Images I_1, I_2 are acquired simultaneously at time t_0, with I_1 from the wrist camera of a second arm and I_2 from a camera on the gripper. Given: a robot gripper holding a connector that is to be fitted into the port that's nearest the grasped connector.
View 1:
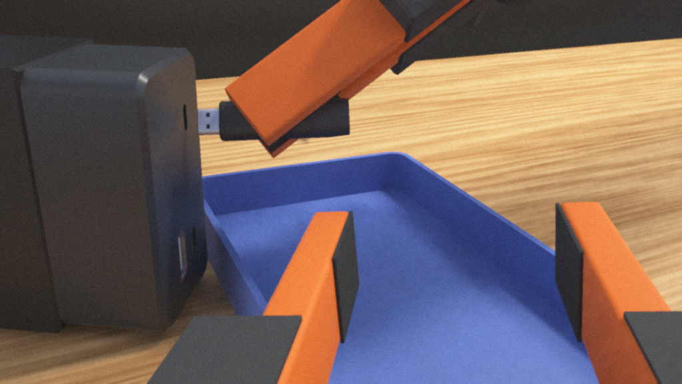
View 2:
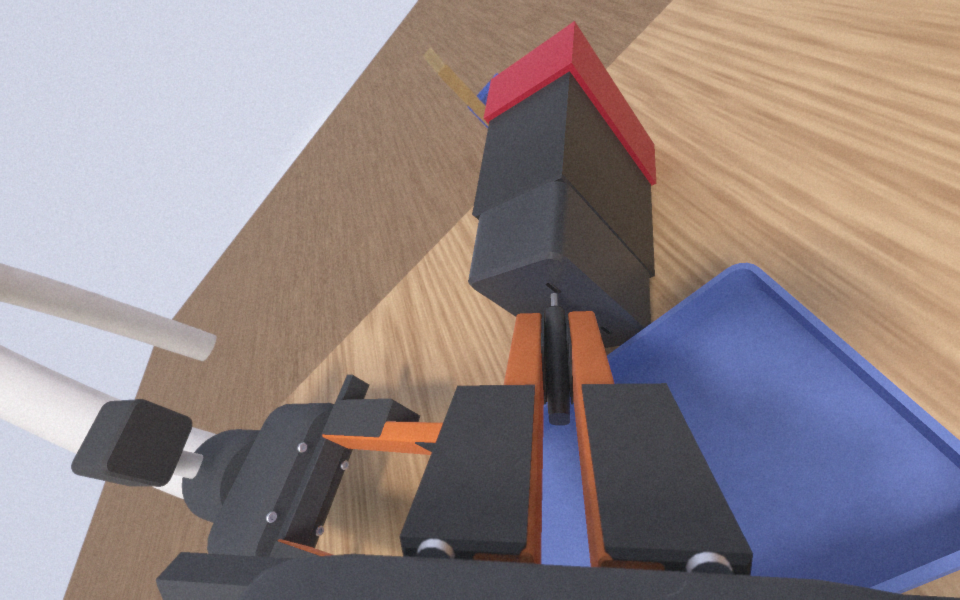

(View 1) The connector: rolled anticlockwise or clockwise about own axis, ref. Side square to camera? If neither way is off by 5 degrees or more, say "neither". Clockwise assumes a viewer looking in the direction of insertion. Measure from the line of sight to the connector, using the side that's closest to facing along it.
Clockwise

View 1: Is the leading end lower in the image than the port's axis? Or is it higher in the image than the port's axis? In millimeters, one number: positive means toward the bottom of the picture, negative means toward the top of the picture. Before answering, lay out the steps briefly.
Leading end at (197, 122), port at (185, 117)
Gap along the axis ≈ 4.1 mm
Pushed straight in, it lands at (185, 121)
Its miss has a component of 3.9 px toward the bottom of the picture
Scale that way ≈ 3.25 px/mm
Offset = 3.9 / 3.25 = 1.2 mm
Answer: +1.2

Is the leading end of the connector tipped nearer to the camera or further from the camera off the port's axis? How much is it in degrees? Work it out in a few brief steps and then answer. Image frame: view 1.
If it were straight, the connector would be seen about 72° from end-on
It's seen about 79° from end-on
Its tail end leans 79 - 72 = 7° further from the camera, so its leading end points nearer to the camera
Answer: Nearer, 7 degrees

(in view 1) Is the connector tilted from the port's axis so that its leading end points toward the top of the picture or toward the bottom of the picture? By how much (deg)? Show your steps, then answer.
Leading end at (197, 122)
30 mm back along its center line: (295, 118)
If it were straight, that would be at (293, 127)
The difference has a component of 8.8 px toward the top of the picture
At about 3.28 px/mm, that's 8.8 / 3.28 = 2.7 mm
Its tail end leans asin(2.7 / 30) = 5° that way, so its leading end points toward the bottom of the picture
Answer: Down, 5 degrees

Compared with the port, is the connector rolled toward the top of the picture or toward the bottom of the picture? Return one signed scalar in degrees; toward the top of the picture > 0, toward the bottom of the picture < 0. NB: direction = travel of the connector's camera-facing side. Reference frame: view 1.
+32

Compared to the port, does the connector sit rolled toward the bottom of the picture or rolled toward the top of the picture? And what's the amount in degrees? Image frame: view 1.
Up, 32 degrees

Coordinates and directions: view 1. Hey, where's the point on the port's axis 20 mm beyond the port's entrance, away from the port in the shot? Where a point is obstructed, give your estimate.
(248, 120)

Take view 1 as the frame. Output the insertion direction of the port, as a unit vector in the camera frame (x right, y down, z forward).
[-0.99, -0.06, 0.10]

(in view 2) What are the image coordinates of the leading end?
(554, 299)

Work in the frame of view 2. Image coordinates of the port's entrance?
(553, 288)

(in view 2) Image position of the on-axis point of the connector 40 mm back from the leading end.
(558, 399)

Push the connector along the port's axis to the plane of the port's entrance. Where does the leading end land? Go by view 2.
(554, 289)
